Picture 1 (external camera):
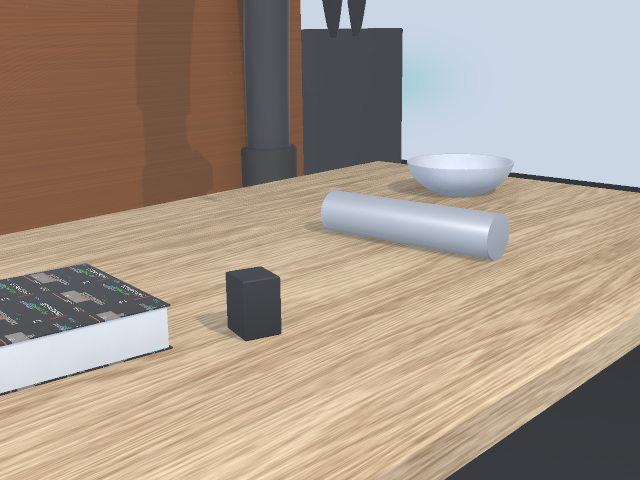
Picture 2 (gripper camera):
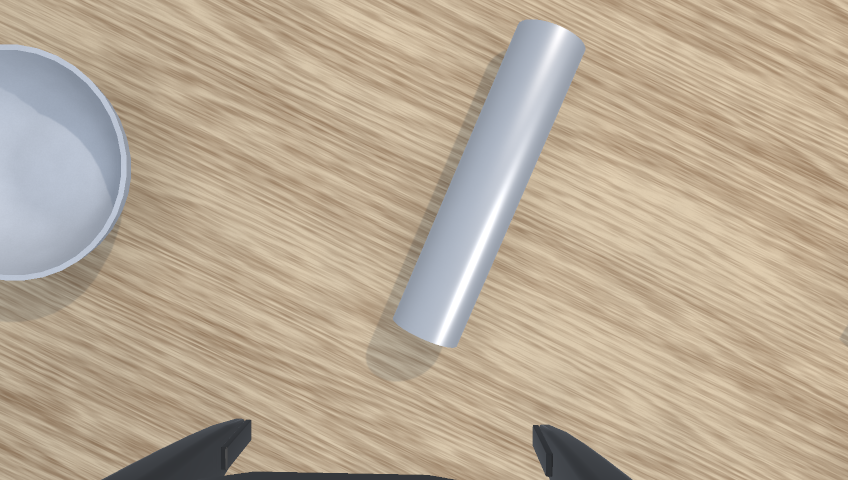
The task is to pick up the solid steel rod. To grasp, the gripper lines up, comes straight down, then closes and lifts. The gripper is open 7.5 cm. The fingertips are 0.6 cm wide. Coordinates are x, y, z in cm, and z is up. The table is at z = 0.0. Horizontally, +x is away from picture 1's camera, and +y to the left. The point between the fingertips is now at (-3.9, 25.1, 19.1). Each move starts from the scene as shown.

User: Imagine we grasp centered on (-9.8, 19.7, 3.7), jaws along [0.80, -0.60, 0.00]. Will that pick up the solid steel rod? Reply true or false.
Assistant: false

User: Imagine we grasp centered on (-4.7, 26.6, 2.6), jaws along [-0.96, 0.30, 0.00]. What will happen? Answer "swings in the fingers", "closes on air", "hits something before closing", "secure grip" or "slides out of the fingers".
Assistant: slides out of the fingers

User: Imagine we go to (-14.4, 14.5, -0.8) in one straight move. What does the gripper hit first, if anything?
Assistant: The table
